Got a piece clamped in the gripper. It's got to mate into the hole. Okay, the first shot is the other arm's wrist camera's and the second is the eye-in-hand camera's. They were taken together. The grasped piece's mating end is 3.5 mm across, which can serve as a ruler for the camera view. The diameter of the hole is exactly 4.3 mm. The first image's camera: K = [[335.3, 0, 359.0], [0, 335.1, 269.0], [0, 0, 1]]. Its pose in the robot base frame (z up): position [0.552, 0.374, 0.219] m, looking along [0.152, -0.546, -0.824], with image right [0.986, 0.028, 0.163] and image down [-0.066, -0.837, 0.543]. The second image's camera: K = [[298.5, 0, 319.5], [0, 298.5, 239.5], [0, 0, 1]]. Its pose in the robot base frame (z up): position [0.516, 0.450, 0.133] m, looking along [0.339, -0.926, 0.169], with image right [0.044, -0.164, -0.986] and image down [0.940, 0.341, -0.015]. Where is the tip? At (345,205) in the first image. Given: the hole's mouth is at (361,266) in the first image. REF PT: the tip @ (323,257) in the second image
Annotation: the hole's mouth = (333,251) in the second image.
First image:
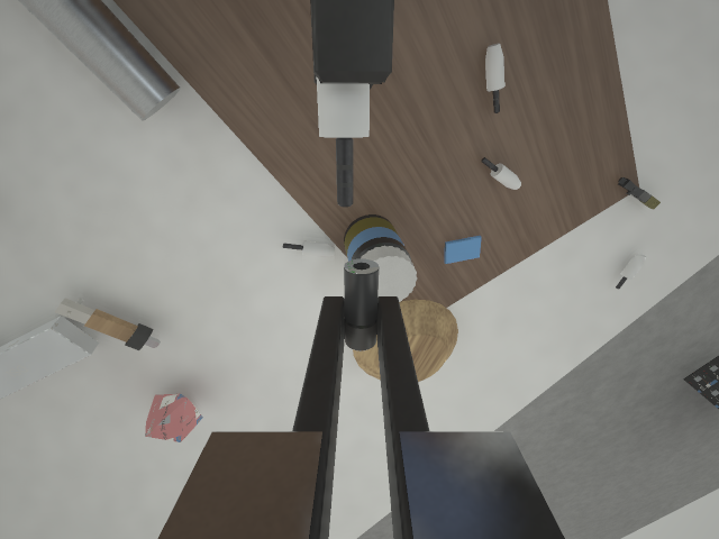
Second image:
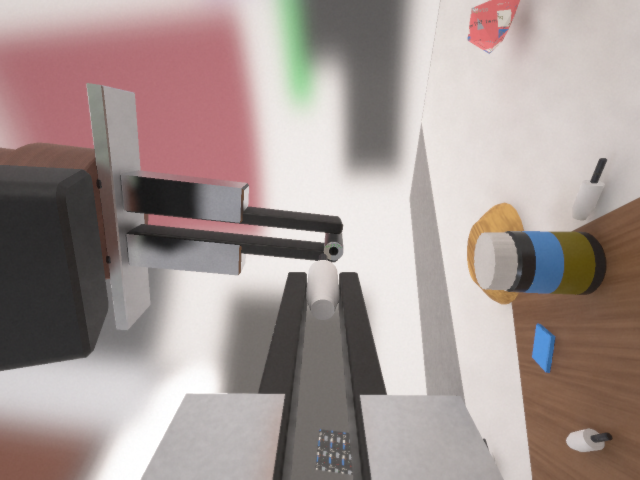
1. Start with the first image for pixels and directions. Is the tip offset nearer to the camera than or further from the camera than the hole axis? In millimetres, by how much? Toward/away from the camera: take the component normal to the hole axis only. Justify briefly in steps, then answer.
The first image: tip at (345,205), hole at (361,266)
The second image: tip at (323,257), hole at (333,251)
Let g be the gap along the axis, d the offset away from the first image's camera, and s the offset to the right in the first image
s ≈ -3.7 mm
In the first image it looks 13.1 mm out along the axis: 0.9 g + 0.43 d + 0.01 s = 13.1
In the second image it looks -4.1 mm across the axis (right is positive): 0.99 d - 0.12 s = -4.1
Solving: g = 16.8 mm, d = -4.6 mm
Answer: Nearer, 4.6 mm
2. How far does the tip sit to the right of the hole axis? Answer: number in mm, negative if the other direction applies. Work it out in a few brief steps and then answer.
Tip at (345,205), hole at (361,266)
Gap along the axis ≈ 16.8 mm
Pushed straight in, it lands at (346,274)
Its miss has a component of 15.2 px to the left
Scale that way ≈ 4.08 px/mm
Offset = 15.2 / 4.08 = 3.7 mm
Answer: -3.7
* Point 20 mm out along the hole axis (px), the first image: (362,186)
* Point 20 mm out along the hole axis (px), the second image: (333,271)
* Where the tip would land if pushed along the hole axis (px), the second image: (324,242)
